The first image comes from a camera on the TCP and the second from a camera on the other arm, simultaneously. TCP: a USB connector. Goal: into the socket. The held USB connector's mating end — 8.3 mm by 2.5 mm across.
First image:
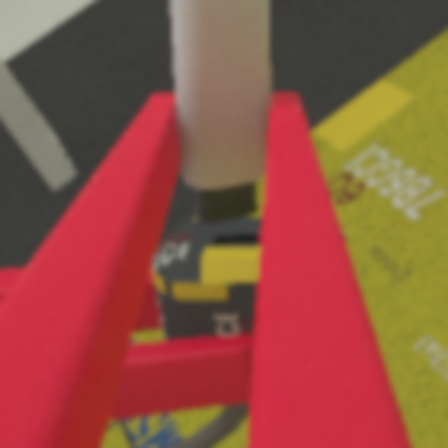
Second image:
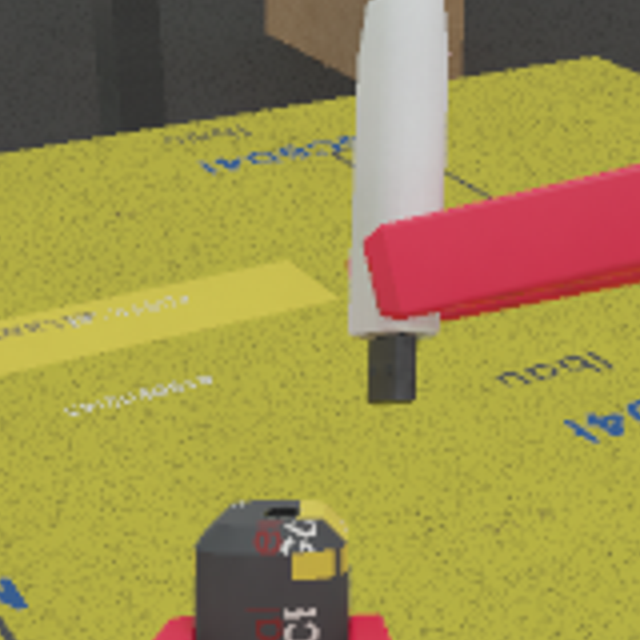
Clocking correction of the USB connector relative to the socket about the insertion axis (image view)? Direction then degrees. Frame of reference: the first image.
CW 25 deg

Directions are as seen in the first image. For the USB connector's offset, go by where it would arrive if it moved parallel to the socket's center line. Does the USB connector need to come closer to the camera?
No.

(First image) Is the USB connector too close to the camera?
Yes.

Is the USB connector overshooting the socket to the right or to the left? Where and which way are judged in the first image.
left

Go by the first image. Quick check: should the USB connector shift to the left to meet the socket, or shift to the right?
It should shift to the right.

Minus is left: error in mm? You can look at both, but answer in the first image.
-1.4 mm

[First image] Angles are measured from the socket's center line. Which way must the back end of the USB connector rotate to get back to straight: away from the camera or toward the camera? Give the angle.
Away from the camera, 4°

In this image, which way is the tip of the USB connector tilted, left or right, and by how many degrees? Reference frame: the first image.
Left, 5 degrees

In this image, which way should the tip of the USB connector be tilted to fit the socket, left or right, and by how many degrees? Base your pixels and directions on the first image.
Right, 5 degrees

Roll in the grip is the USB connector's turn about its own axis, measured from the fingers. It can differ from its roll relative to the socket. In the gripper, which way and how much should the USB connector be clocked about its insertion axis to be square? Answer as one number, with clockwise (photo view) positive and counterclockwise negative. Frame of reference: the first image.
17°

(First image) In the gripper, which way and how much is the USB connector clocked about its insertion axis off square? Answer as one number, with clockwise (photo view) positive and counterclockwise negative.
-17°
